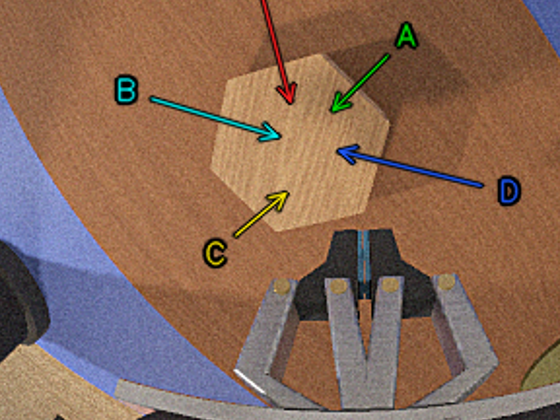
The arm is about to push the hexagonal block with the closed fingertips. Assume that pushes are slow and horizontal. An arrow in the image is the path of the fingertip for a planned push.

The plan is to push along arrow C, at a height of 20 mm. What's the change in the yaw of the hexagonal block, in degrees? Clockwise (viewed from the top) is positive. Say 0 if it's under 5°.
-17
